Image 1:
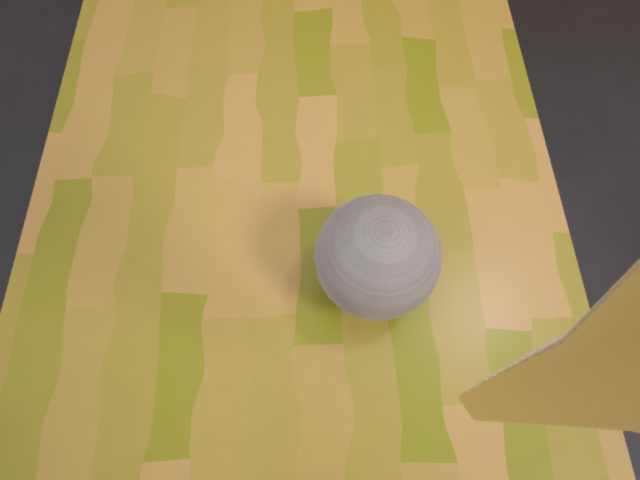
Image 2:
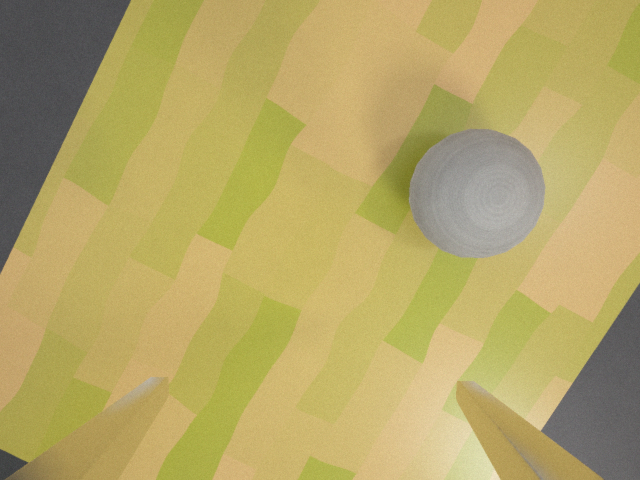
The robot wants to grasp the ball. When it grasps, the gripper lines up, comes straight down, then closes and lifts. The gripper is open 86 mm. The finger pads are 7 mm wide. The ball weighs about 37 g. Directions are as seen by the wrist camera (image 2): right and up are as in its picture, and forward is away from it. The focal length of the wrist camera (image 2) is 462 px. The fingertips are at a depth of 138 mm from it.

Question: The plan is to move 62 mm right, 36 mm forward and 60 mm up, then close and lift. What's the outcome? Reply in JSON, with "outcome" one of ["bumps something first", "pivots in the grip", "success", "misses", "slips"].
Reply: {"outcome": "success"}

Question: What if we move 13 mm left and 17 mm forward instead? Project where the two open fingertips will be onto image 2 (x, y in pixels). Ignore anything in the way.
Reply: (146, 369) and (402, 373)

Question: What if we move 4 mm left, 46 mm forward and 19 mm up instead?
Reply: (198, 300) and (413, 304)

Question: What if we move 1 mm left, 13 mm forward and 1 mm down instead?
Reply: (179, 377) and (441, 380)

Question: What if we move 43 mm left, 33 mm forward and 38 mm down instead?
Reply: (80, 461) and (314, 463)
